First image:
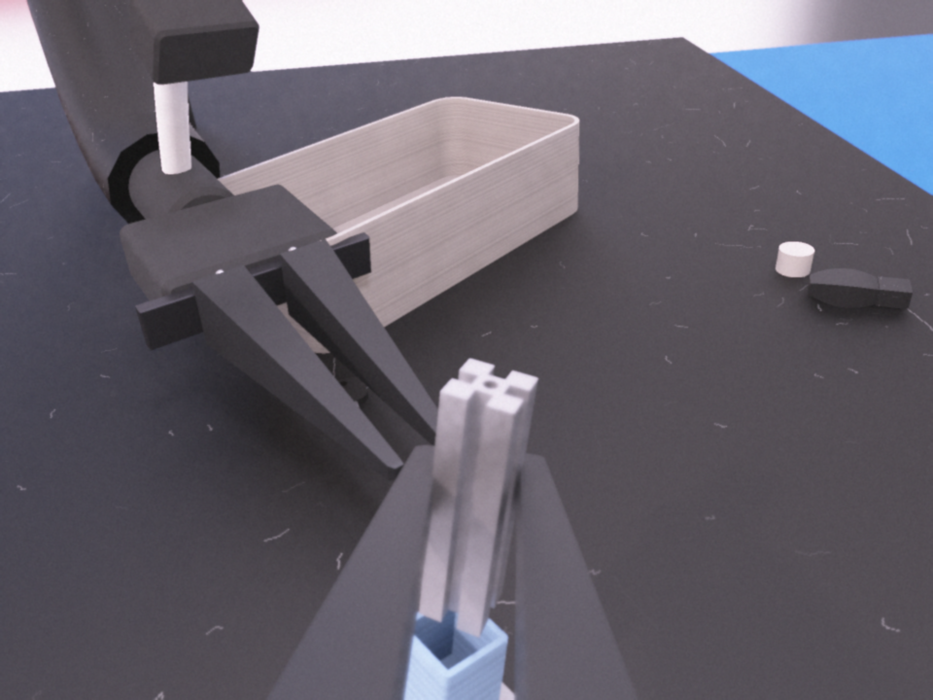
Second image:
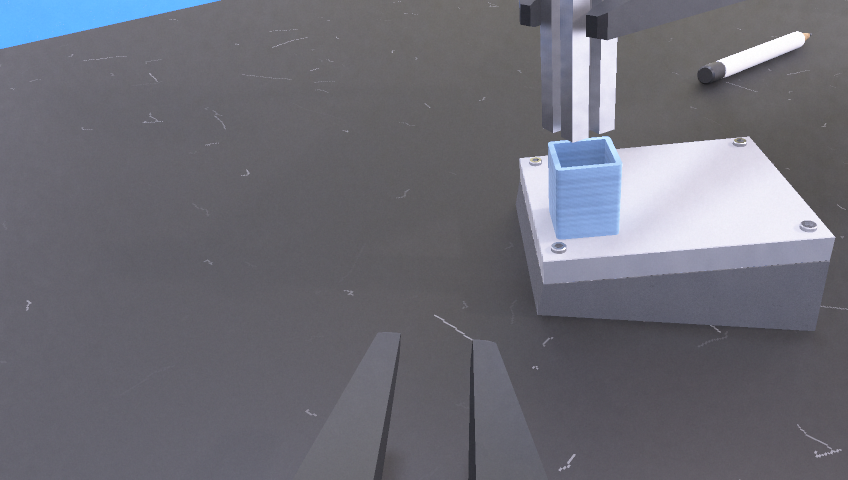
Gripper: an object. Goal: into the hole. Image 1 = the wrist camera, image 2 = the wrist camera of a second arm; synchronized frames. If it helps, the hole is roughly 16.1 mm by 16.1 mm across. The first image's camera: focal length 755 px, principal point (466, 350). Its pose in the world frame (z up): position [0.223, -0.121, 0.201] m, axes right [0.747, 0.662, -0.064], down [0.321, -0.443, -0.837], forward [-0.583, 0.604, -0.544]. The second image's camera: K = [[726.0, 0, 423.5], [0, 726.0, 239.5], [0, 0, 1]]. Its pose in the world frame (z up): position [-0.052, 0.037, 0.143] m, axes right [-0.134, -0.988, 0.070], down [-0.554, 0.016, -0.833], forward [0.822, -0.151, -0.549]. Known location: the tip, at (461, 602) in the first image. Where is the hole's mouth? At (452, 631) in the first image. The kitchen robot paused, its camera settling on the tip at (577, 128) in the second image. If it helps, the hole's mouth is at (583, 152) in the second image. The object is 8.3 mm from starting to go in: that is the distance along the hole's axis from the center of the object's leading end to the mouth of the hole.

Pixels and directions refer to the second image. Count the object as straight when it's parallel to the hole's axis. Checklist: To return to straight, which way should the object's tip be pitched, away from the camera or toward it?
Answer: The tip should be pitched 3° away from the camera.
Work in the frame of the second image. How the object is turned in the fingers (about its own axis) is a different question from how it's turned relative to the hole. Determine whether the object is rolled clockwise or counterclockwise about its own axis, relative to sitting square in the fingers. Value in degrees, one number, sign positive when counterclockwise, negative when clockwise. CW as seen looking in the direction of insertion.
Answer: -19
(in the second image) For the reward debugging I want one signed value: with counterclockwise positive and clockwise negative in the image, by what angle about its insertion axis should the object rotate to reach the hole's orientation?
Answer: -27°
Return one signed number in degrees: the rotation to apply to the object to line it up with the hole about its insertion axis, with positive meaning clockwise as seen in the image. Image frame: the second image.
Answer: 27
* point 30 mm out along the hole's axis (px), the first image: (461, 532)
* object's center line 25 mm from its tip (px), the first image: (472, 521)
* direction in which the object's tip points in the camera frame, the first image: [-0.10, 0.87, 0.48]
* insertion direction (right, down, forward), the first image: [-0.07, 0.89, 0.44]
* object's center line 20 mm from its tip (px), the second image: (578, 62)
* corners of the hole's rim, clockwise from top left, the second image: (553, 143), (605, 138), (616, 162), (561, 167)
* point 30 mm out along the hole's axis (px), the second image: (585, 57)
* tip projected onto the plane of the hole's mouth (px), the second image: (577, 153)
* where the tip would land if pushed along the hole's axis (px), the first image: (459, 628)
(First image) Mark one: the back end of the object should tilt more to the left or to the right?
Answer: left
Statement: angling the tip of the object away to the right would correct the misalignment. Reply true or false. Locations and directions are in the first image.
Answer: true
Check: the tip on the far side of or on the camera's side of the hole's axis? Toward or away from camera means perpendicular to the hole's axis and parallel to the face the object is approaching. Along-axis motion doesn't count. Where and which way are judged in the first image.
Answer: far side
